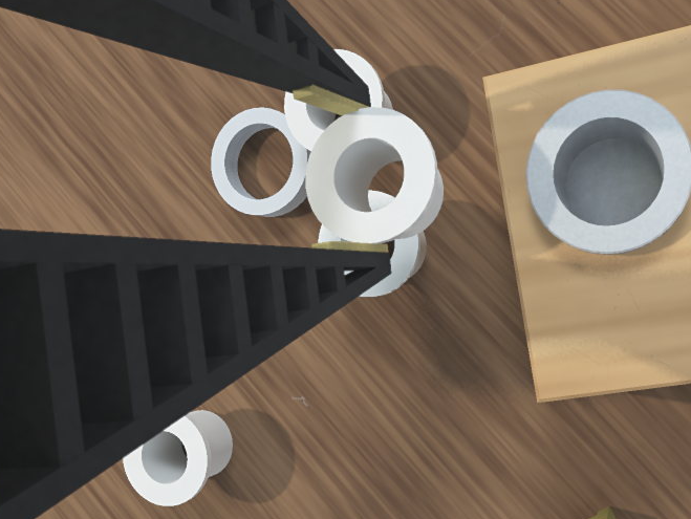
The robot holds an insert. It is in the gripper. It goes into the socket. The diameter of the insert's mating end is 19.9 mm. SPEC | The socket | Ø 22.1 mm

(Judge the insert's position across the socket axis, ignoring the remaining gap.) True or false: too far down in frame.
True

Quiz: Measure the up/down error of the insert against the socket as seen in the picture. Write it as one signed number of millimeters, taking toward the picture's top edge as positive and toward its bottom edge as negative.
-3.2 mm

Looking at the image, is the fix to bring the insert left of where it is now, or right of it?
The fix is to bring it right.

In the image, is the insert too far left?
Yes

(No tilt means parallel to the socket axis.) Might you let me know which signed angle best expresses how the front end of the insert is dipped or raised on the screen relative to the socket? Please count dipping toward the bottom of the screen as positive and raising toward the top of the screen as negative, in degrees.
+4.8°
